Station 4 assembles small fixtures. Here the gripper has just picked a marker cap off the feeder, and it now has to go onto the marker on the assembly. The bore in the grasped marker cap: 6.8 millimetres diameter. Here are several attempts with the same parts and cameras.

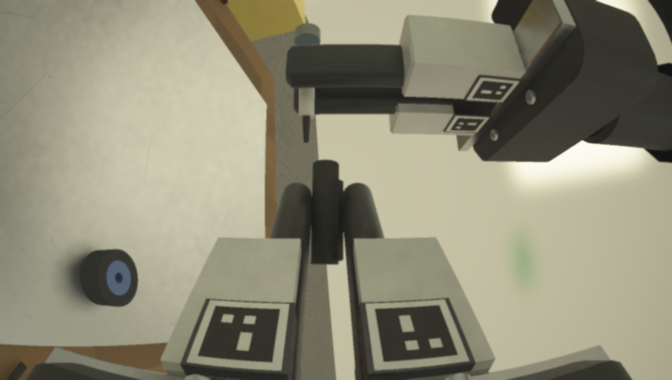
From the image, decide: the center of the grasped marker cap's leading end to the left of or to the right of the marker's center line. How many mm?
right, 7 mm
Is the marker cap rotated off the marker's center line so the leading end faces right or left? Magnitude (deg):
right, 1.8°
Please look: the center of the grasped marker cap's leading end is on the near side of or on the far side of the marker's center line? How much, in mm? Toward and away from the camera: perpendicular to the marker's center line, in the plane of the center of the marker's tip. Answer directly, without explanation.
far side, 6 mm
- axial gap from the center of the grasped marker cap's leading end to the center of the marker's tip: 6 mm

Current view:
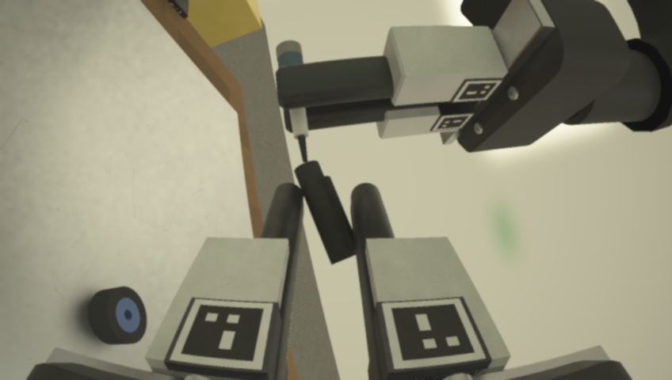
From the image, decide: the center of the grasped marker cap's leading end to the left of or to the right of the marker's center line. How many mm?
0 mm
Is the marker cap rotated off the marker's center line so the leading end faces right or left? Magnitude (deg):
left, 12.3°
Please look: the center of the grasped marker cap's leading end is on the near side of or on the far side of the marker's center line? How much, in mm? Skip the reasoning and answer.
far side, 1 mm
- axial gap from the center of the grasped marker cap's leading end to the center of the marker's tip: 1 mm

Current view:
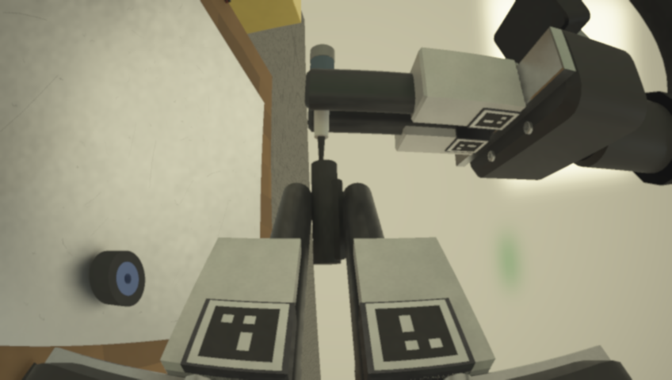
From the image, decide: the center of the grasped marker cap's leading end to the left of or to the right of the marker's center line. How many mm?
right, 1 mm
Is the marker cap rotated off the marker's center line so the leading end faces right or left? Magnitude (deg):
left, 1.8°
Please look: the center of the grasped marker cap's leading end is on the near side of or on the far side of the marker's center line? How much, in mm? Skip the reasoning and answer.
near side, 4 mm
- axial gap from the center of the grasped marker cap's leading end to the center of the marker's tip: 3 mm

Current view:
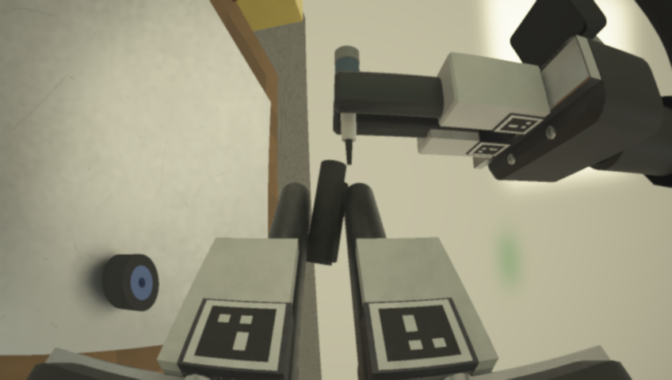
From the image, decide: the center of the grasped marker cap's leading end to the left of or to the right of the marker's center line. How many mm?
left, 6 mm
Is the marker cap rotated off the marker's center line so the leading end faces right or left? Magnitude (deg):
right, 8.9°
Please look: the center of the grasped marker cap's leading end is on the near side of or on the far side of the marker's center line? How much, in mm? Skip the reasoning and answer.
near side, 4 mm
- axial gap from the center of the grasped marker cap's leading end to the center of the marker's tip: 1 mm

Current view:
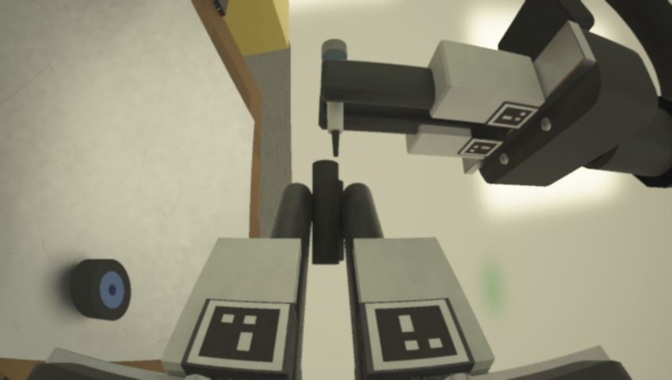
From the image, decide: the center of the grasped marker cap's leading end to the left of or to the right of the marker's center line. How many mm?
left, 4 mm
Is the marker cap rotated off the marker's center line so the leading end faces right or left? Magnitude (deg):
right, 0.4°
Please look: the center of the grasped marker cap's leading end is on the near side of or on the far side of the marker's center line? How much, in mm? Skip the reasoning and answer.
far side, 5 mm
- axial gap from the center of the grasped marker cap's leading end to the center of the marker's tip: 1 mm
